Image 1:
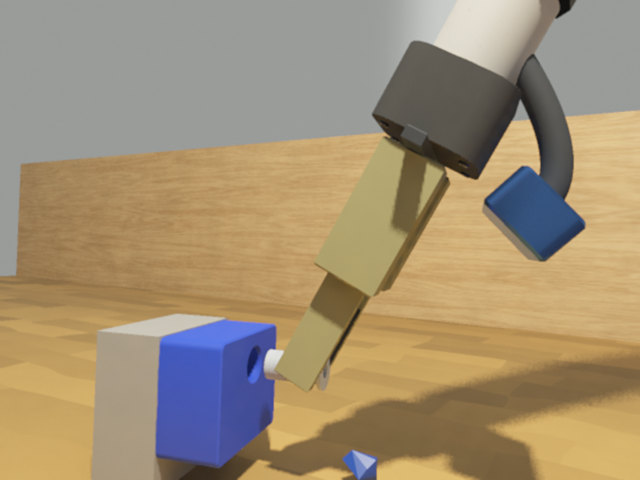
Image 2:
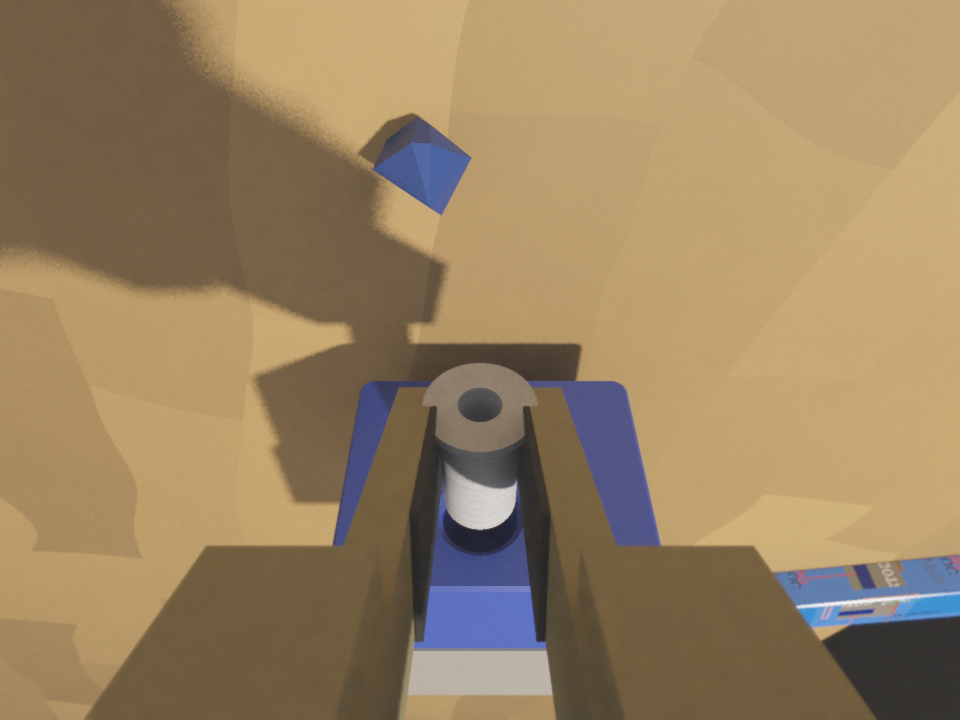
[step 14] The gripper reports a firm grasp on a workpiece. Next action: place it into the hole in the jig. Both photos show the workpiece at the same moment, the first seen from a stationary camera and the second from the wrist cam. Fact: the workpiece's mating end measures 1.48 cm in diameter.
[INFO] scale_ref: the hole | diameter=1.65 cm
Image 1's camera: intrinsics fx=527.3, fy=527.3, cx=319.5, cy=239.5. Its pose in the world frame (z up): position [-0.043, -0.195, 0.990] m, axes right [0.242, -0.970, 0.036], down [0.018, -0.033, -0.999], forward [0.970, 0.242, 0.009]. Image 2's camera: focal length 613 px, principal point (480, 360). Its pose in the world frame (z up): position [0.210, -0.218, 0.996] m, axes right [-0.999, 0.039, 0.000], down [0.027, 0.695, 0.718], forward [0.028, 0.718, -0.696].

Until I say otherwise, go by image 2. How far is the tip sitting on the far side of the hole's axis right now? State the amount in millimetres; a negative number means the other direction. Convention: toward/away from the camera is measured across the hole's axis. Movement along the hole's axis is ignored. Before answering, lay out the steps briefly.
Image 2: tip at (479, 497), hole at (480, 513)
Image 1: tip at (269, 364), hole at (254, 364)
Let g be the gap along the axis, d the offset away from image 2's camera, and s the offset to the right in image 2
s ≈ 0.0 mm
In image 2 it looks 3.4 mm out along the axis: 0.5 g + 0.87 d = 3.4
In image 1 it looks 7.5 mm out along the axis: 0.93 g + 0.09 d - 0.37 s = 7.5
Solving: g = 8.1 mm, d = -0.8 mm
Answer: -0.8
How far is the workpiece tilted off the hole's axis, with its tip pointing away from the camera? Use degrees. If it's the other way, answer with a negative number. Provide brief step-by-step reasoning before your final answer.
Tip at (479, 497)
20 mm back along its center line: (480, 438)
If it were straight, that would be at (479, 438)
The difference has a component of 0.3 px away from the camera
At about 4.39 px/mm, that's 0.3 / 4.39 = 0.1 mm
Its rear end leans asin(0.1 / 20) = 0° that way
Answer: 0
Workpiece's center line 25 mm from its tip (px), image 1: (316, 369)
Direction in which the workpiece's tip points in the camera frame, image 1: [-0.96, -0.04, 0.28]
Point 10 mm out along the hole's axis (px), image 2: (480, 488)
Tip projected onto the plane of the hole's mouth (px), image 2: (479, 517)
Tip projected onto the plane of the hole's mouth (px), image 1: (254, 362)
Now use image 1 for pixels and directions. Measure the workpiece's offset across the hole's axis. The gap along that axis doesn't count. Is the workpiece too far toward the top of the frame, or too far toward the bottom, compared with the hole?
Too far toward the top
